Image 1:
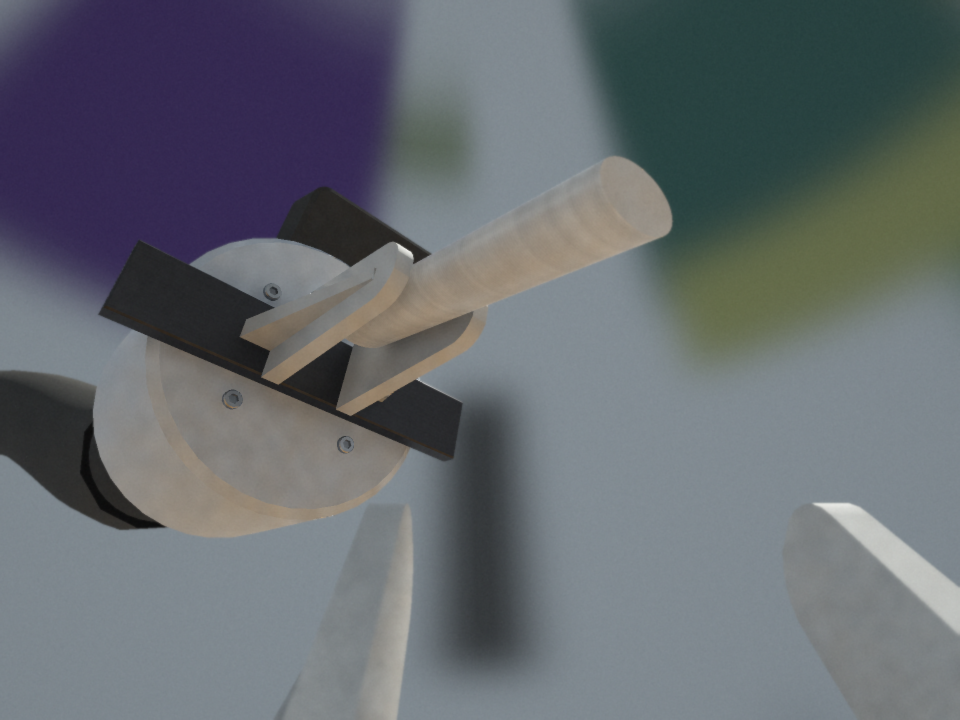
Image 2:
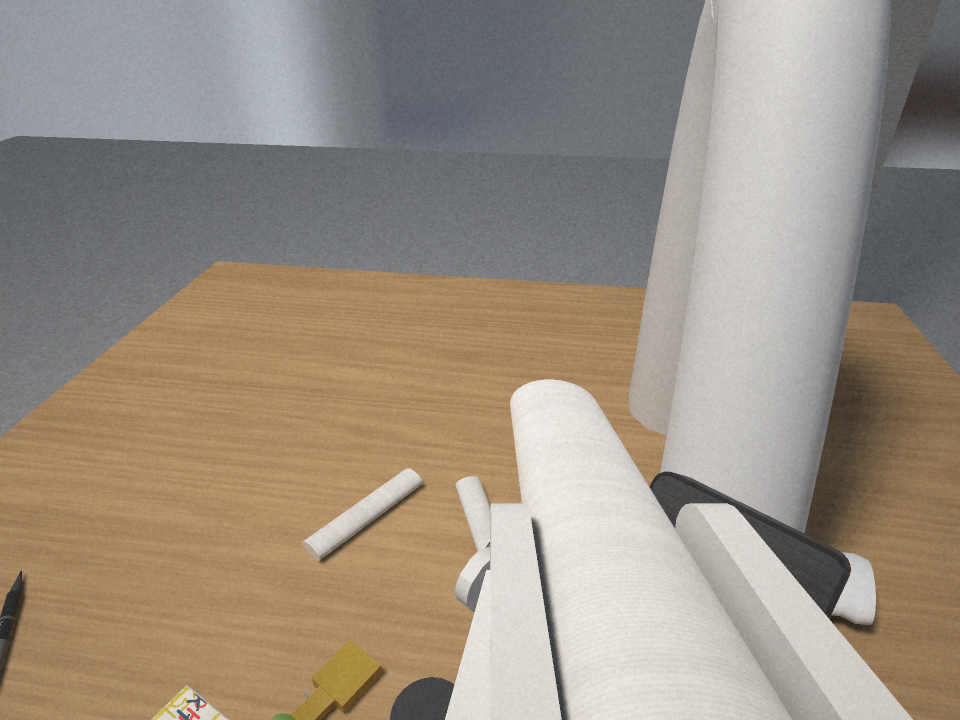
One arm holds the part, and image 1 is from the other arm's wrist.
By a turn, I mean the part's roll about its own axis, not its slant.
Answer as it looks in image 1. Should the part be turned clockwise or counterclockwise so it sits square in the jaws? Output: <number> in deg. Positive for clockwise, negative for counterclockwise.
8
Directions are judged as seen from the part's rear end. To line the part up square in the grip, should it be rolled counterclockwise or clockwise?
Counterclockwise
